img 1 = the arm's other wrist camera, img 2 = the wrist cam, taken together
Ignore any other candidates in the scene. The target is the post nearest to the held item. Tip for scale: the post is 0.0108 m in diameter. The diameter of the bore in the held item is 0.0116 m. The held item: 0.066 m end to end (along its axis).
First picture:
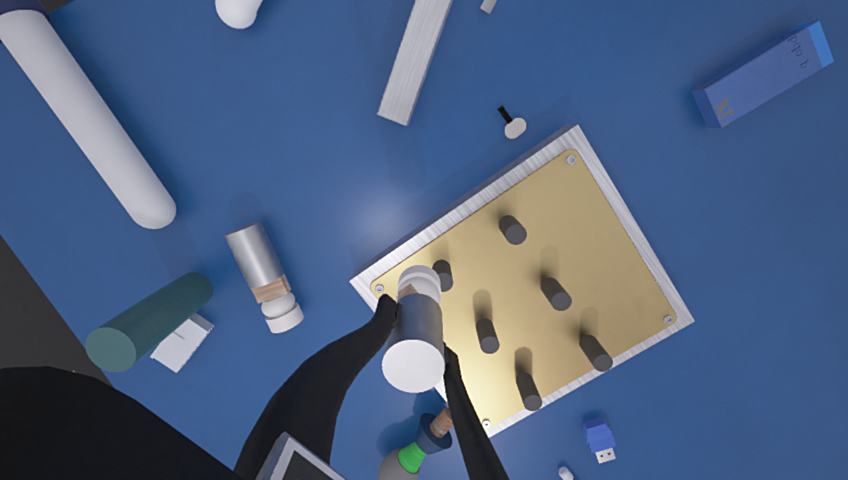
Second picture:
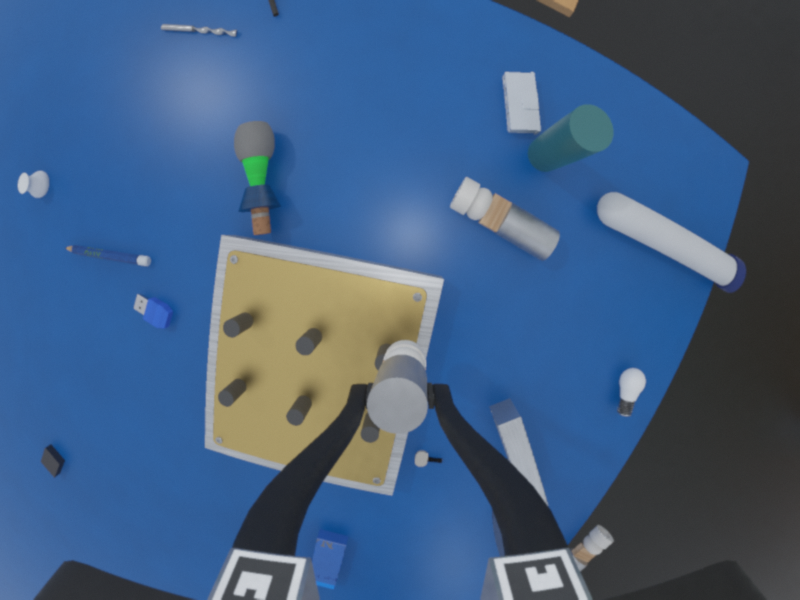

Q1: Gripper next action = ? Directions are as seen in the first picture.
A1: Swing the held item's tail end 3 degrees towards the camera, pivoting on its leading end. Shift the held item 12 mm right and 4 mm away from the camera. Then slide it straight on.
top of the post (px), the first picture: (443, 282)
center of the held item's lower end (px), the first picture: (419, 284)
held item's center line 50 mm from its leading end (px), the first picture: (415, 341)
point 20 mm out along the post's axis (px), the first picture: (444, 298)
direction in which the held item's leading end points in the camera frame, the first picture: [0.03, -0.32, 0.95]
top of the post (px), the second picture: (384, 363)
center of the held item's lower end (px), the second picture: (405, 360)
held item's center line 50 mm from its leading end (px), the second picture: (399, 392)
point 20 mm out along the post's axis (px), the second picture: (381, 376)
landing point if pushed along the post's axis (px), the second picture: (405, 353)
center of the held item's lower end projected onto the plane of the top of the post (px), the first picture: (419, 276)
